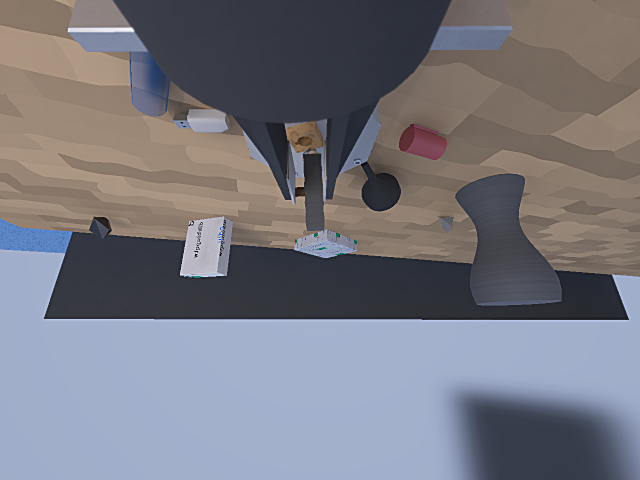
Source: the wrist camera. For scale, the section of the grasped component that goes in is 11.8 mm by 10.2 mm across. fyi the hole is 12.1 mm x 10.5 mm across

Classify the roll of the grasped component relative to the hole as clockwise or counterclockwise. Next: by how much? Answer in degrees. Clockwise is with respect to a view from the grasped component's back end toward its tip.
19° clockwise
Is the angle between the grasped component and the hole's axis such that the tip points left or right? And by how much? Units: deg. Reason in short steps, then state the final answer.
Tip at [311, 148]
50 mm back along its center line: [315, 220]
If it were straight, that would be at [311, 215]
The difference has a component of 4.1 px right
At about 1.55 px/mm, that's 4.1 / 1.55 = 2.6 mm
Its back end leans asin(2.6 / 50) = 3° that way, so its tip points left
=> 3° left
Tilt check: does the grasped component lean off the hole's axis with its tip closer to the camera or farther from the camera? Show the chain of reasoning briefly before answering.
If it were straight, the grasped component would be seen about 51° from end-on
It's seen about 64° from end-on
Its back end leans 64 - 51 = 13° farther from the camera, so its tip points closer to the camera
=> closer
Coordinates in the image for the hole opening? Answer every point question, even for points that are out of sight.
[305, 142]
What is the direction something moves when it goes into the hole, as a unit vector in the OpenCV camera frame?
[0.00, -0.95, 0.32]
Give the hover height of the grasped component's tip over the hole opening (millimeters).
6.8
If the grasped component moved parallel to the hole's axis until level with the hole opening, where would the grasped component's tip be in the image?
[311, 140]
